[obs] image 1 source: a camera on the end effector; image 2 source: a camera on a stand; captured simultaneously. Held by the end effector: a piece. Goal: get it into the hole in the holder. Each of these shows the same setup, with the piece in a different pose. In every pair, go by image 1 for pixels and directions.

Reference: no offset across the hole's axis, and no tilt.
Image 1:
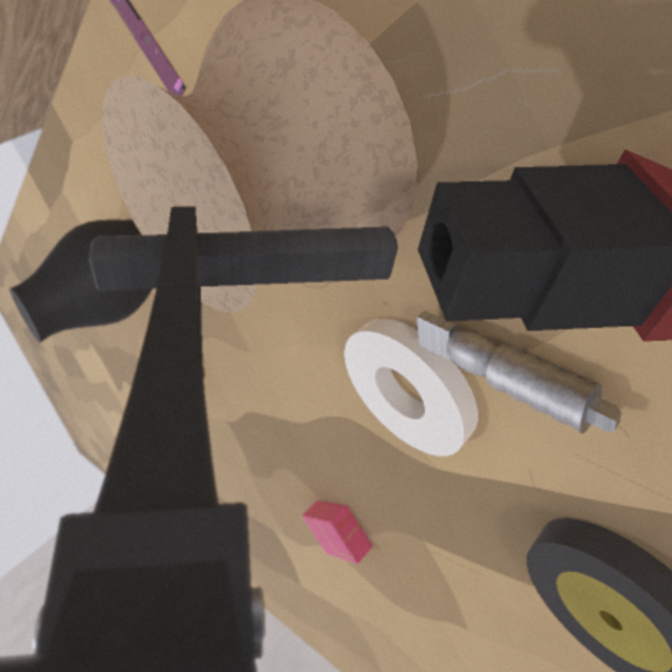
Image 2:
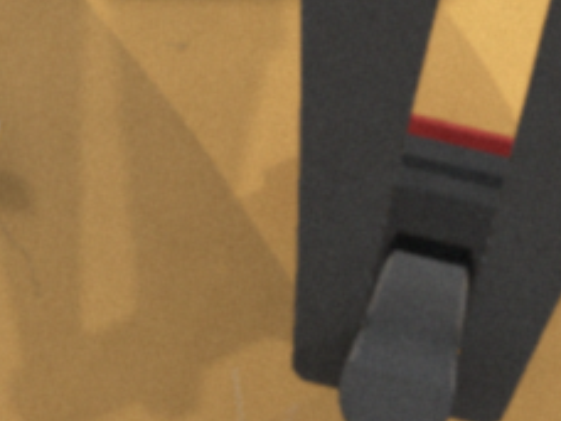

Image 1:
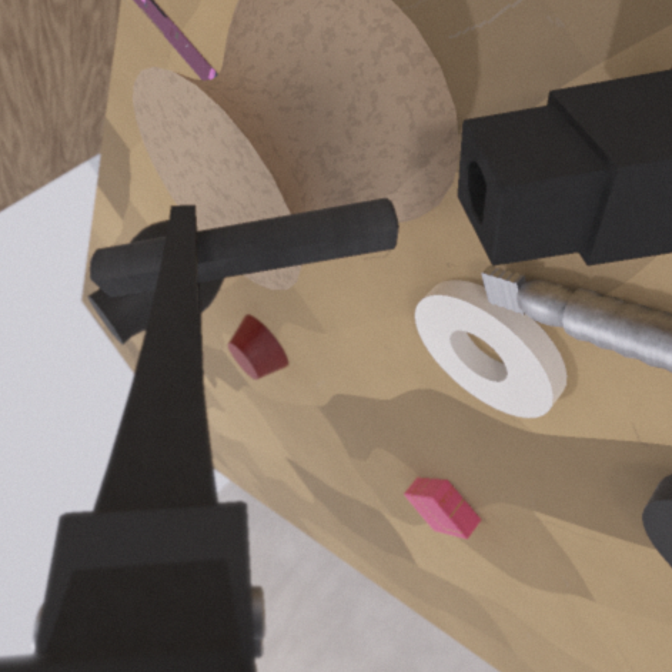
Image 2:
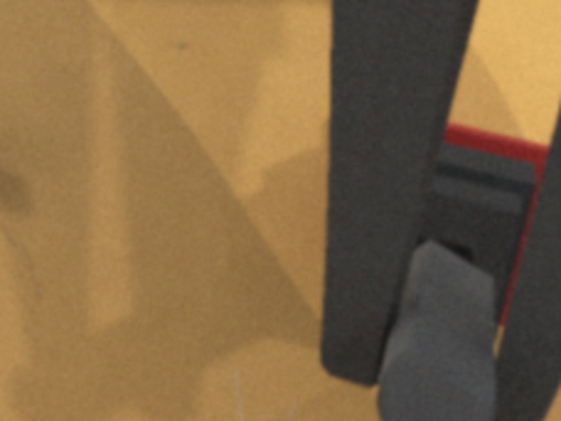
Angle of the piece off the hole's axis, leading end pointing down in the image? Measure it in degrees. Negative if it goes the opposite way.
-1
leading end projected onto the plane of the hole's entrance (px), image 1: (479, 210)
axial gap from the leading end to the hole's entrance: 17.0 mm

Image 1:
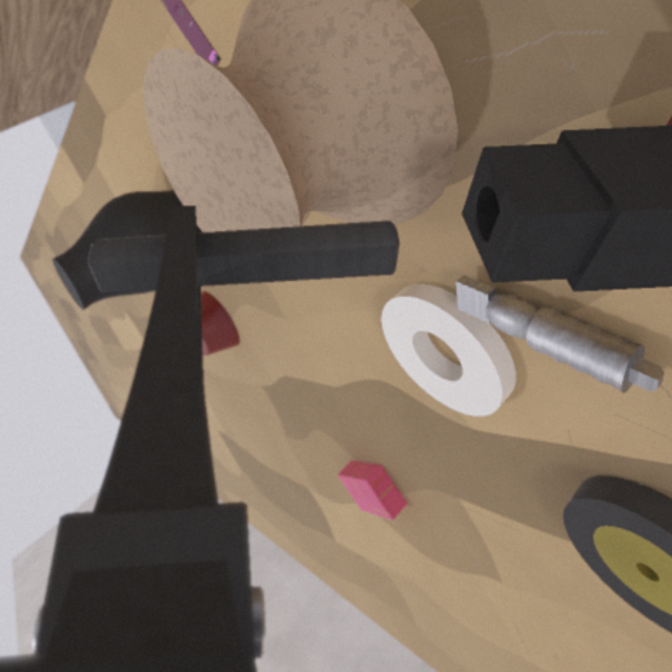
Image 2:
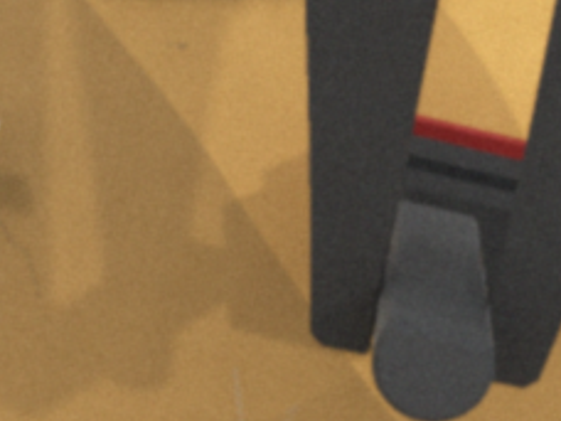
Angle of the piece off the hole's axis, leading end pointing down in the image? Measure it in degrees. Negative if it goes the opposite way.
-1
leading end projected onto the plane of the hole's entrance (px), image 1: (501, 242)
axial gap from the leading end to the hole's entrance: 22.1 mm

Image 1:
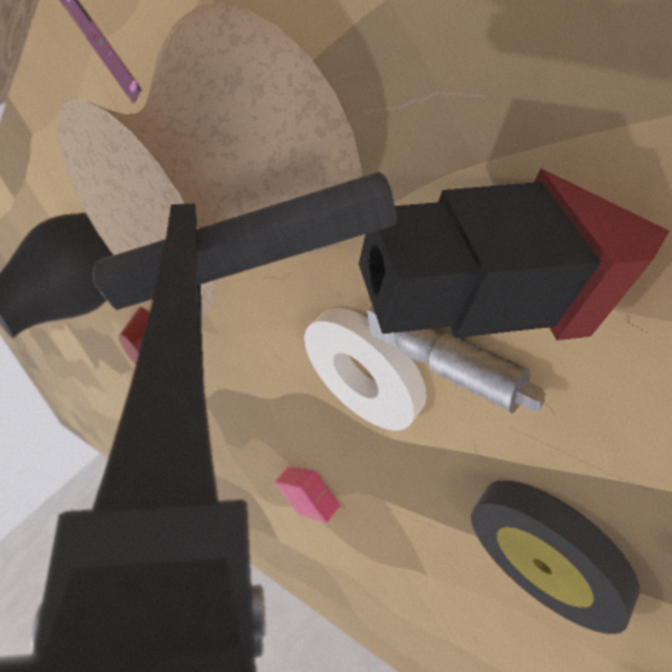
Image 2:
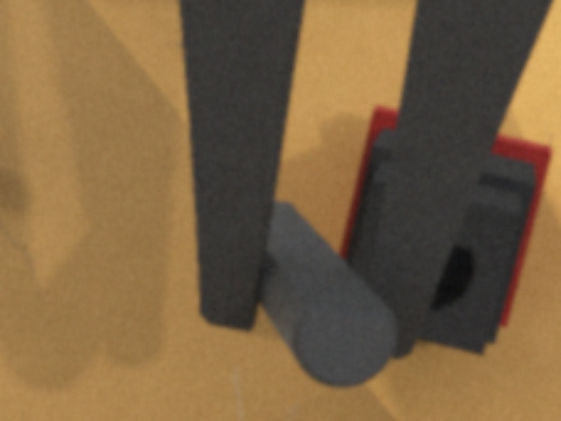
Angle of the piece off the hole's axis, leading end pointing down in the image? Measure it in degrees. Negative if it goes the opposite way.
-12
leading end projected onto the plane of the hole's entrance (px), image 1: (398, 196)
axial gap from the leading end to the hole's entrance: 1.7 mm

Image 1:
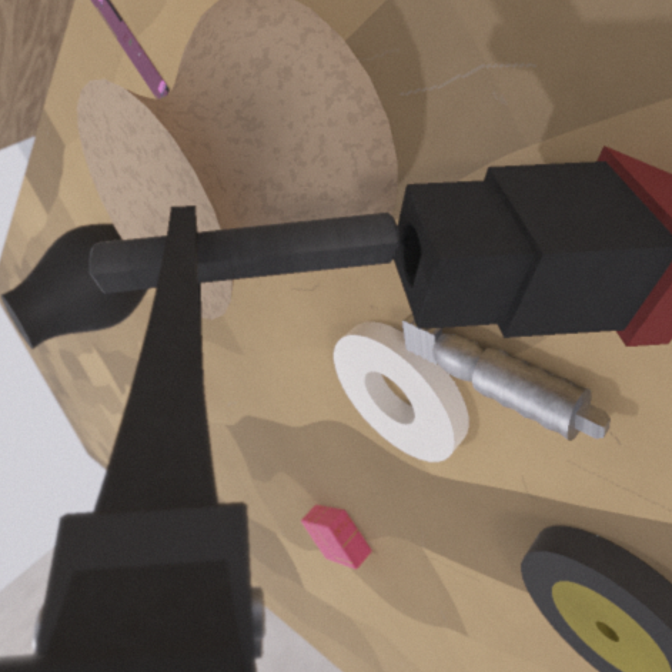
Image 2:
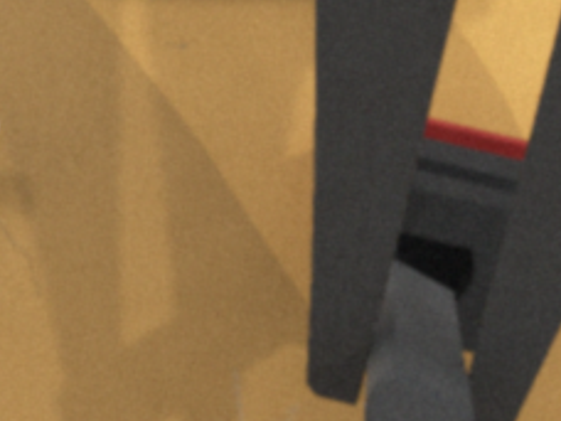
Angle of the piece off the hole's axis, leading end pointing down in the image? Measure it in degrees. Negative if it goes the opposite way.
-3
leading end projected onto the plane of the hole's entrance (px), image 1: (407, 238)
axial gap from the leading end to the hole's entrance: 2.8 mm

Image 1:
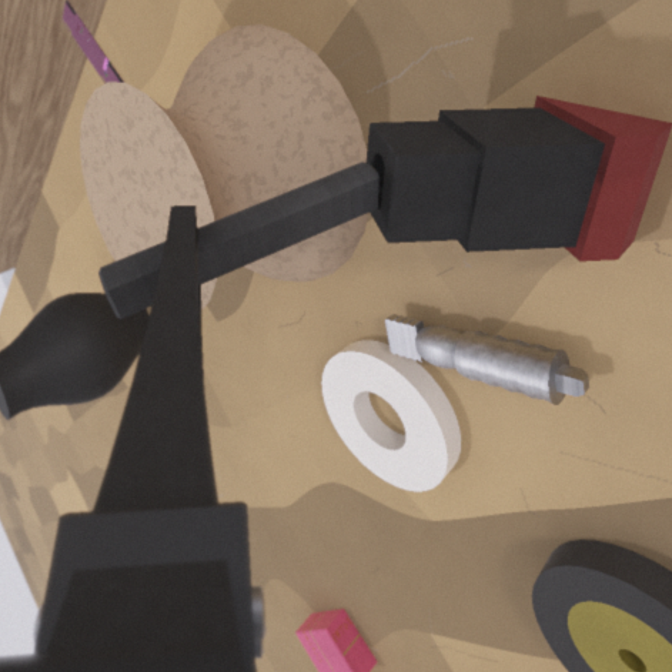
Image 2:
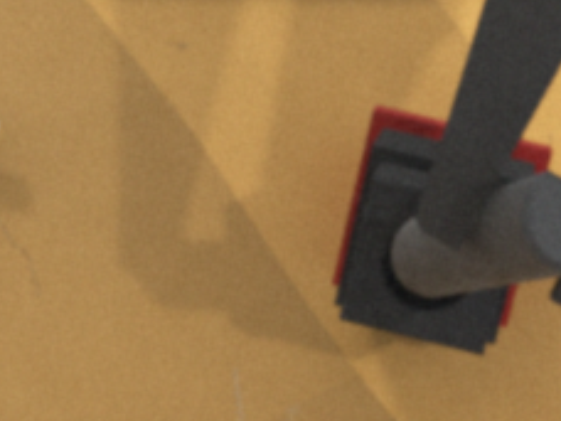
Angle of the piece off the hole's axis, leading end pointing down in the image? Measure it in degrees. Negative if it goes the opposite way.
-19
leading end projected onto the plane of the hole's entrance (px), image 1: (379, 184)
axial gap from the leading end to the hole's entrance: 1.6 mm
